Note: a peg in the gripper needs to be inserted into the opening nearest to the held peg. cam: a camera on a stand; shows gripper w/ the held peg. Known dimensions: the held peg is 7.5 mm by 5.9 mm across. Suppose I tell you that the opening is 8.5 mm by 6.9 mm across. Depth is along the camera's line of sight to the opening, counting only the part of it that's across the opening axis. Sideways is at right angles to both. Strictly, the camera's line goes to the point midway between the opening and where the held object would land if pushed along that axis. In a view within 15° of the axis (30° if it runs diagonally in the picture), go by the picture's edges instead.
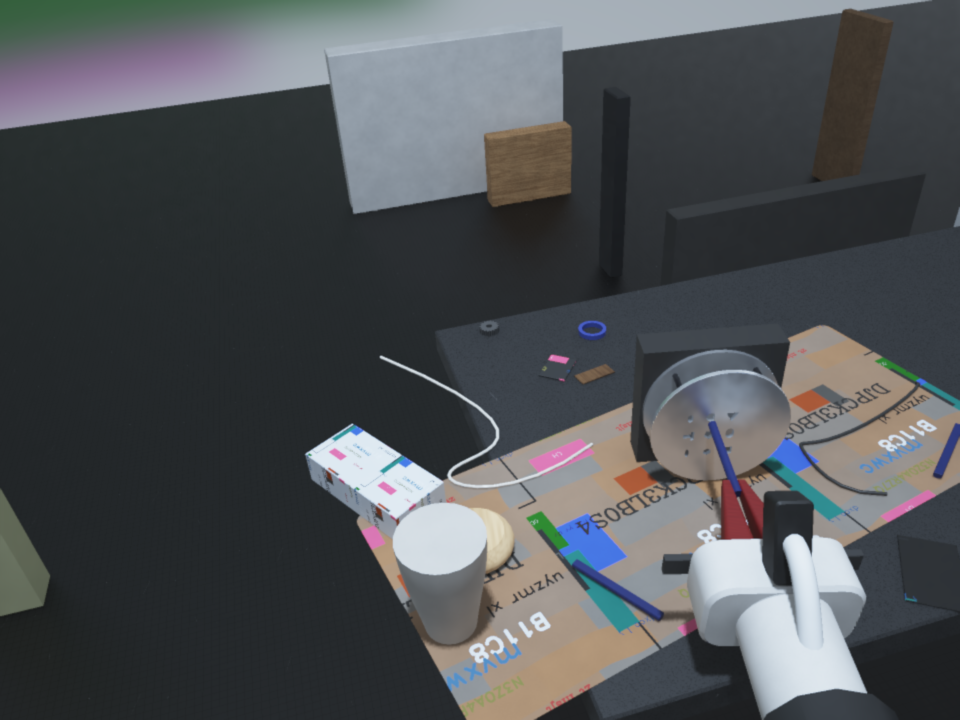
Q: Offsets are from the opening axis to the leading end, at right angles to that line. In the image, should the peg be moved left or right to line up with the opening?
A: Right

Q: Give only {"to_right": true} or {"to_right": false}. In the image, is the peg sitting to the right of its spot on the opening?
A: {"to_right": false}

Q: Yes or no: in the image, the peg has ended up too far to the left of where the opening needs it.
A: Yes

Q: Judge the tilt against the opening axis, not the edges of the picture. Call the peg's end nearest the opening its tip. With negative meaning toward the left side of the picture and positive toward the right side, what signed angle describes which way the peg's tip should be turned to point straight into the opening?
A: -3°

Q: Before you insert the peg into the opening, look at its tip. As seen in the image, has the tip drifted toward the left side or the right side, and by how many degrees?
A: The right side, 3 degrees

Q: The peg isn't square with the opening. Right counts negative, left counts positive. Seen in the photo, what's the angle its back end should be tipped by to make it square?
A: -3°

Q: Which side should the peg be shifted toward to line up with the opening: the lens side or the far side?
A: the lens side

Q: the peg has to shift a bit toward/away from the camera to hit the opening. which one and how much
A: toward, 4.3 mm

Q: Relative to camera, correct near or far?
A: Near
